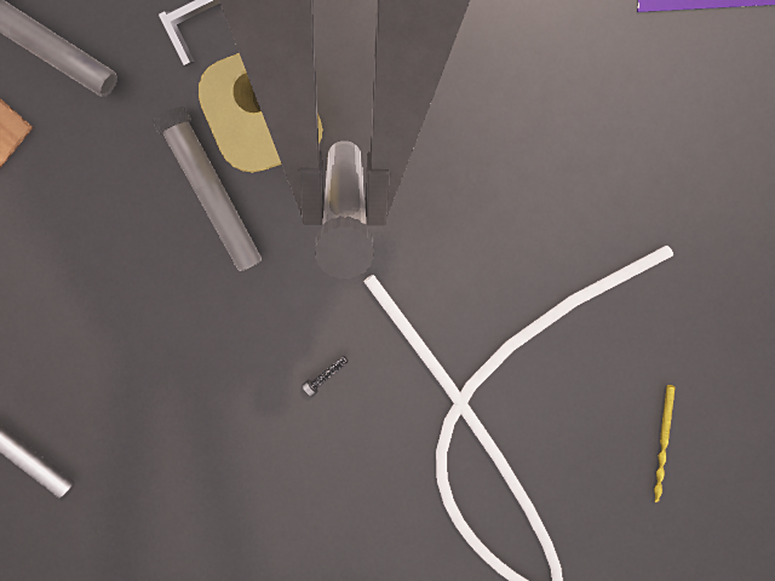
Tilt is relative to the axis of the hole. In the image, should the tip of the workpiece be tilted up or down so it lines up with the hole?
down
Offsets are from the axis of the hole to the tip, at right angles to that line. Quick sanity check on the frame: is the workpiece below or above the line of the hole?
Below
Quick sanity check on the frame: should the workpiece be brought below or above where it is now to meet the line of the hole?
Above
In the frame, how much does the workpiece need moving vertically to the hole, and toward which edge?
20.7 mm, toward the top edge
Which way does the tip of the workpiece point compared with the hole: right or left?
Left
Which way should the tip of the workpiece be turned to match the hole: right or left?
Right
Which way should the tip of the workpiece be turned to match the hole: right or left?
Right
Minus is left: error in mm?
30.7 mm
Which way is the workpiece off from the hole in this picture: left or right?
right
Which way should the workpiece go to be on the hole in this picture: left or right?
left
